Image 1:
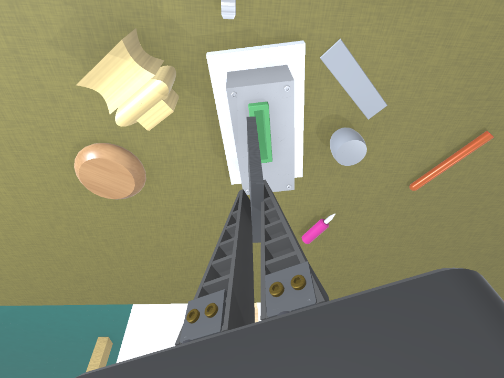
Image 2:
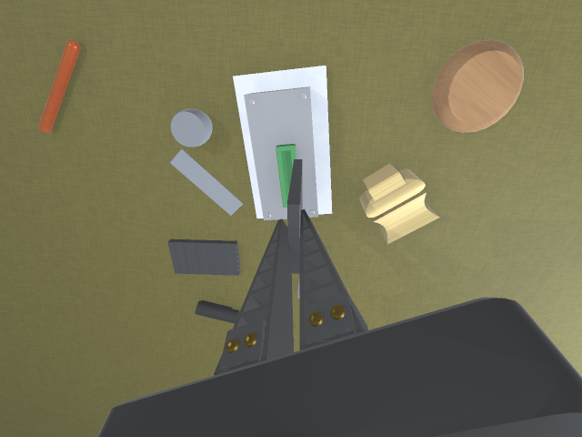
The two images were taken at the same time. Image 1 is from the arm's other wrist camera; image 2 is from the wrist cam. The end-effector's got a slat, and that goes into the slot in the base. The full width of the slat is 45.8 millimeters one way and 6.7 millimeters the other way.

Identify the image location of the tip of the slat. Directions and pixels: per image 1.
(251, 143)
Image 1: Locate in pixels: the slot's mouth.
(261, 136)
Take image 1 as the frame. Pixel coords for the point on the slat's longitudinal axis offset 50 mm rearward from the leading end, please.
(254, 181)
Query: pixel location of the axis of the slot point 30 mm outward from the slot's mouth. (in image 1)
(264, 156)
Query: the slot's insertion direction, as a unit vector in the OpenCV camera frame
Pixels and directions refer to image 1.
[-0.04, -0.65, 0.76]
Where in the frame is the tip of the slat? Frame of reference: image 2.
(298, 186)
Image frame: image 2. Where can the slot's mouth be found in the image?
(288, 178)
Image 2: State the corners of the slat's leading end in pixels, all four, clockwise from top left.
(293, 159), (302, 159), (302, 211), (294, 211)
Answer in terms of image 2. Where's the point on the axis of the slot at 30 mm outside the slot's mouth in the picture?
(286, 190)
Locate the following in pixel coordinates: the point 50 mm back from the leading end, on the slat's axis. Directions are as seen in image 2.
(296, 215)
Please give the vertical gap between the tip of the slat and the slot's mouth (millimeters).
14.8 mm
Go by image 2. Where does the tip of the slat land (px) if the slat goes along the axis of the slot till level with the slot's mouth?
(298, 181)
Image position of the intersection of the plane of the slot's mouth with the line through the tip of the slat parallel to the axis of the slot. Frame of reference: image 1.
(250, 134)
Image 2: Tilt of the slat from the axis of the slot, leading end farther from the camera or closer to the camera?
Closer
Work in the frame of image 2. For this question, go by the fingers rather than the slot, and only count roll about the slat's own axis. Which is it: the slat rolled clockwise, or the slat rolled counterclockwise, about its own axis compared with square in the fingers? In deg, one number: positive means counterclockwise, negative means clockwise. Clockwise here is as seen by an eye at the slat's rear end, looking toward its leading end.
-26.3
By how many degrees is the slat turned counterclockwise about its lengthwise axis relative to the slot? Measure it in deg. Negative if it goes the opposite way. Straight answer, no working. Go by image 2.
-4.8
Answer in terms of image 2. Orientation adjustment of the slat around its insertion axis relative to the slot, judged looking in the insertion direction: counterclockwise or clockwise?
counterclockwise
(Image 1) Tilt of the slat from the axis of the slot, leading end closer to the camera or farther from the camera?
Farther
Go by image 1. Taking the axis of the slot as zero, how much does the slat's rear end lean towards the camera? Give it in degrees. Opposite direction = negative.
2.2
